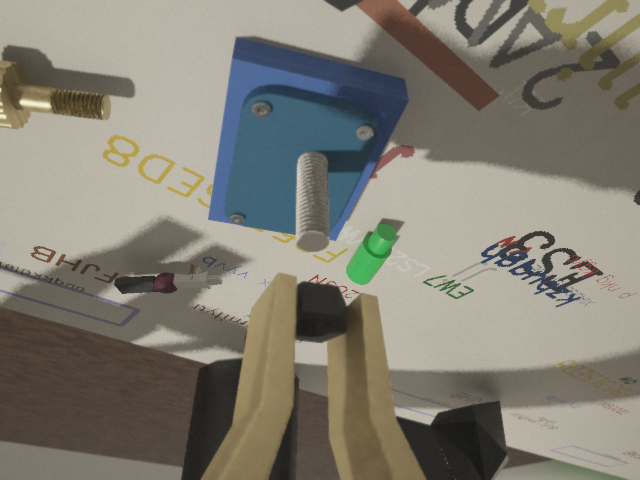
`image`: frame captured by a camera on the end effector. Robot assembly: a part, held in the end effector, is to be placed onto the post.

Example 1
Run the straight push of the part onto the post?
Yes. It's lined up and straight, so push it straight on.
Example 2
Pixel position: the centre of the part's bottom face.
(312, 298)
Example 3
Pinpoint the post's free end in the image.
(312, 242)
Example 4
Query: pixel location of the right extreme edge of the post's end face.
(329, 242)
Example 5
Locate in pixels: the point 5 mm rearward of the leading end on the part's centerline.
(312, 315)
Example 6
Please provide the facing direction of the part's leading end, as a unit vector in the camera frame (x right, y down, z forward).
[0.00, -0.80, 0.60]
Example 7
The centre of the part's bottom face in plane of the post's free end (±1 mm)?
No
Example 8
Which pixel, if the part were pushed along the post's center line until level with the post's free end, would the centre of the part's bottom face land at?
(312, 242)
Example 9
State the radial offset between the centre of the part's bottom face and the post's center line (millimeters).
0.0 mm
